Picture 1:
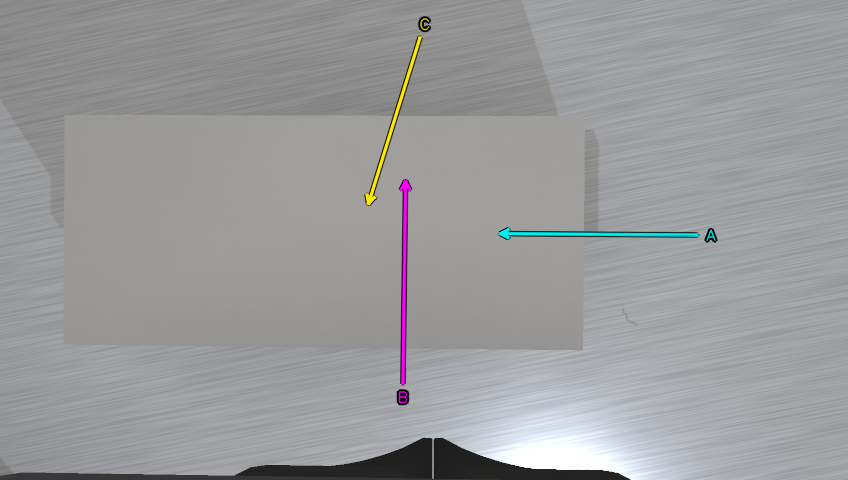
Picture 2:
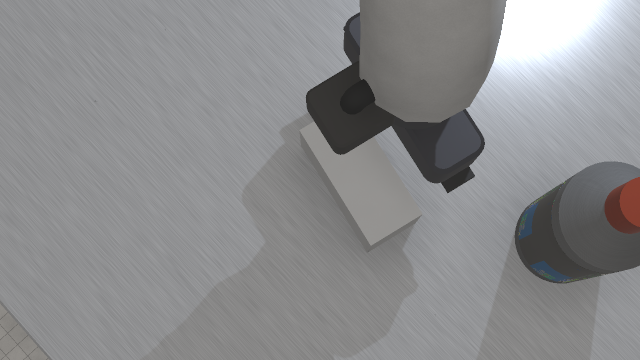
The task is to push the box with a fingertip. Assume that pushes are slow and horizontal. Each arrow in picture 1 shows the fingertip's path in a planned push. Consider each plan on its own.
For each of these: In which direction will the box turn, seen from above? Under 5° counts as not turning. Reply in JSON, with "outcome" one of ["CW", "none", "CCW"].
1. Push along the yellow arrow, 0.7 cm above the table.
{"outcome": "none"}
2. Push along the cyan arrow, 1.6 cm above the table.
{"outcome": "none"}
